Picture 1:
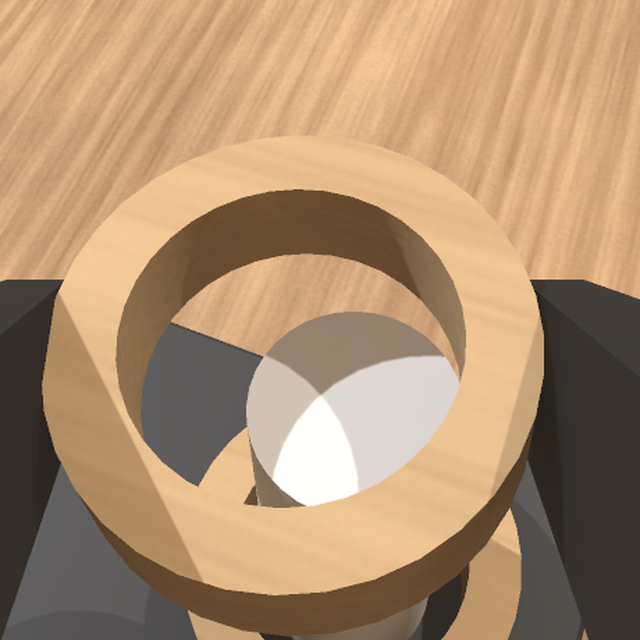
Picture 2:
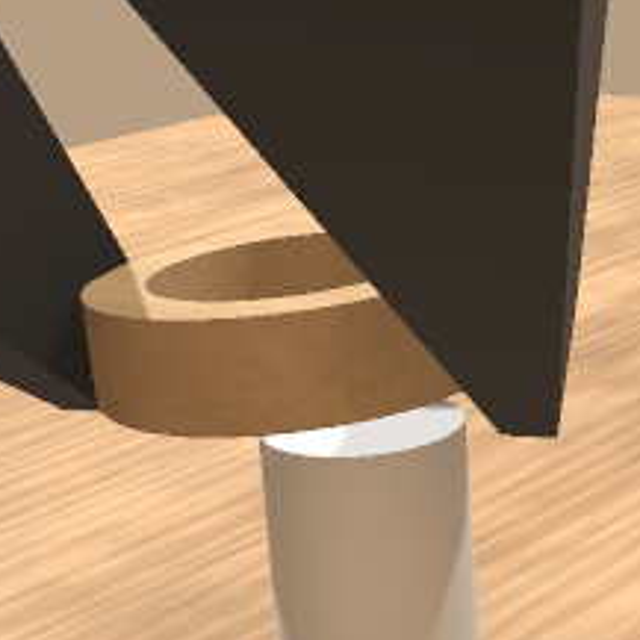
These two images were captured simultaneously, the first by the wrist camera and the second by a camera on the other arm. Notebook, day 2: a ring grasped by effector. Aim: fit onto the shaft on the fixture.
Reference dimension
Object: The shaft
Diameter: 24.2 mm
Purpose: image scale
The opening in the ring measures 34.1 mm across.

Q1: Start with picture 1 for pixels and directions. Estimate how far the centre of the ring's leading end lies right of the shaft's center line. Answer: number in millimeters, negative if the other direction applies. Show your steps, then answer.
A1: Lower end at (299, 391), shaft at (355, 408)
Gap along the axis ≈ 6.3 mm
Pushed straight on, it lands at (301, 416)
Its miss has a component of 54.4 px left
Scale that way ≈ 9.04 px/mm
Offset = 54.4 / 9.04 = 6.0 mm
Final answer: -6.0
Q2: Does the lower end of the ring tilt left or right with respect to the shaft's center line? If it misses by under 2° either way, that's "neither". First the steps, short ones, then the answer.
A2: Lower end at (299, 391)
10 mm back along its center line: (291, 347)
If it were straight, that would be at (297, 347)
The difference has a component of 5.5 px left
At about 10.07 px/mm, that's 5.5 / 10.07 = 0.5 mm
Its top leans asin(0.5 / 10) = 3° that way, so its lower end points right
Final answer: right
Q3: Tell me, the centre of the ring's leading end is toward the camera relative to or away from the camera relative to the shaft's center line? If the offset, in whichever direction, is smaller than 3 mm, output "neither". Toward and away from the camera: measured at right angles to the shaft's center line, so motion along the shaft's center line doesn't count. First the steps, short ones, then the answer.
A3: Picture 1: lower end at (299, 391), shaft at (355, 408)
Picture 2: lower end at (306, 371), shaft at (361, 422)
Let g be the gap along the axis, d the offset away from picture 1's camera, and s the offset to the right in picture 1
s ≈ -6.0 mm
In picture 1 it looks 1.5 mm out along the axis: 0.41 g + 0.91 d + 0.05 s = 1.5
In picture 2 it looks 6.4 mm out along the axis: 0.95 g + 0.28 d - 0.11 s = 6.4
Solving: g = 6.3 mm, d = -0.9 mm
Final answer: neither
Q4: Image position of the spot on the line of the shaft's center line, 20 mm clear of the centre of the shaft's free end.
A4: (358, 320)
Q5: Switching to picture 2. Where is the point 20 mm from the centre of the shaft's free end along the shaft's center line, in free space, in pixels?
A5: (348, 255)
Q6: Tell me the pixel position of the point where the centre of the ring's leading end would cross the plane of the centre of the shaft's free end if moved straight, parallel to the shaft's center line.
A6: (311, 423)
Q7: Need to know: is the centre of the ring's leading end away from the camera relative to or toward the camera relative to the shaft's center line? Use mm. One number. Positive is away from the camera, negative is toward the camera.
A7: 1.4
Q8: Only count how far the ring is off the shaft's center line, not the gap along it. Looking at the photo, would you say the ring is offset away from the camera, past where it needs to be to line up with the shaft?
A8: Yes
